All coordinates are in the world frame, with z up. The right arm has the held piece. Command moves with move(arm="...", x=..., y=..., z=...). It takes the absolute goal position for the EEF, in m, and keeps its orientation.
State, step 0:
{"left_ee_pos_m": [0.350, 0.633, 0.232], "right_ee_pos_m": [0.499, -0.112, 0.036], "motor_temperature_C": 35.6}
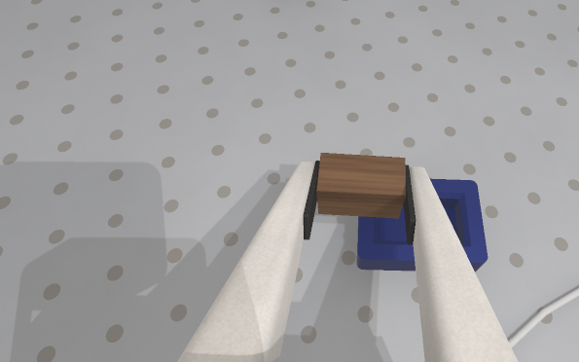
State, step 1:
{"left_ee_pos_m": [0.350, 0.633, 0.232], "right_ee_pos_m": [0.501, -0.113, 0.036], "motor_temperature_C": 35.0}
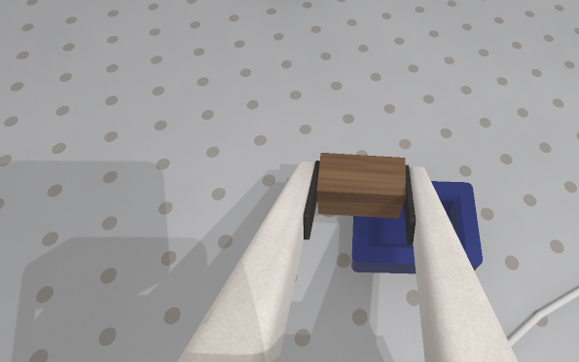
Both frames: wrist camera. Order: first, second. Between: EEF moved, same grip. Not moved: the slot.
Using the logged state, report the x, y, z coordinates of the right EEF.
[0.501, -0.113, 0.036]
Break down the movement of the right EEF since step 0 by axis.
[0.002, -0.001, 0.000]
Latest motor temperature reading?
35.0 C
